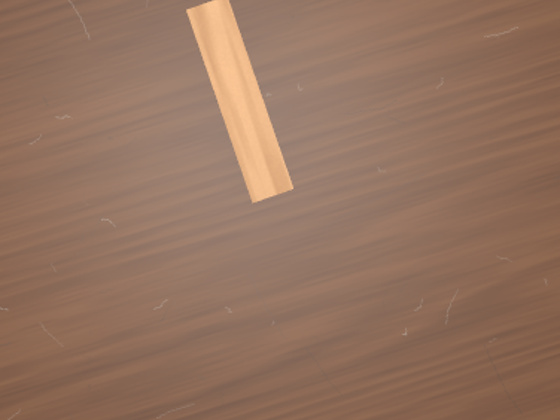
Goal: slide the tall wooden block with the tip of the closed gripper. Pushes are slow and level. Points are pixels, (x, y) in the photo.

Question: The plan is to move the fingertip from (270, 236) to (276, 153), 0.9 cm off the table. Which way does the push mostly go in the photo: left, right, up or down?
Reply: up

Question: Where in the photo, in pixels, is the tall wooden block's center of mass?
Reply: (240, 105)

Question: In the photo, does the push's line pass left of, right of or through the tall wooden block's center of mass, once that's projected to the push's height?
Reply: Right of it

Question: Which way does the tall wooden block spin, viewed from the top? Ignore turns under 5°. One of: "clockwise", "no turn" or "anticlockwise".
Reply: anticlockwise
